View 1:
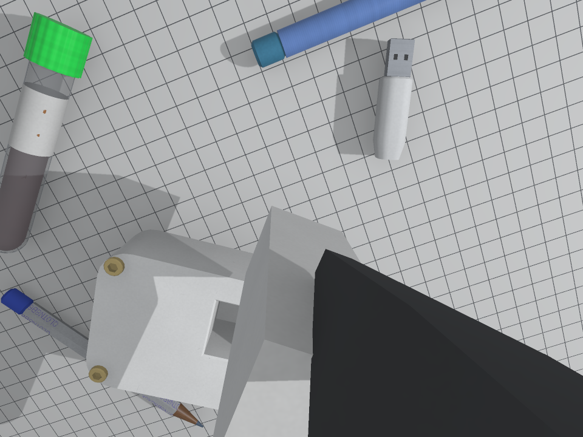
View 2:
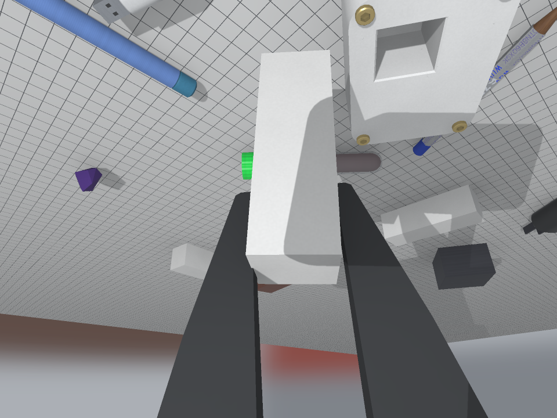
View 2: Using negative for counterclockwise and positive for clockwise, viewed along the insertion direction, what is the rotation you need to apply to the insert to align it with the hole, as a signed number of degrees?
-6°
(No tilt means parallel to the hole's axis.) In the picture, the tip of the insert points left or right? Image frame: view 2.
right
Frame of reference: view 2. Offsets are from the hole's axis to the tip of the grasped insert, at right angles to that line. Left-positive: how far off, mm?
40.0 mm
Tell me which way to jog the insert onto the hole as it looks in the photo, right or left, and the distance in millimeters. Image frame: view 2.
Right, 40.0 millimeters
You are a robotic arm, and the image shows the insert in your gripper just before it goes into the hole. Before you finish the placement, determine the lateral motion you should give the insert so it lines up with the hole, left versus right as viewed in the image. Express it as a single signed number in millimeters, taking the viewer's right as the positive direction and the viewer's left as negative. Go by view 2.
+40.0 mm
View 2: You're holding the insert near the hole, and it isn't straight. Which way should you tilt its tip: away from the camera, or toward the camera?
toward
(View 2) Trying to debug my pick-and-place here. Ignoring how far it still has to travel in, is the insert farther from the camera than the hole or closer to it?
Closer
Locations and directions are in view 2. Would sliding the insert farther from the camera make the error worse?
No
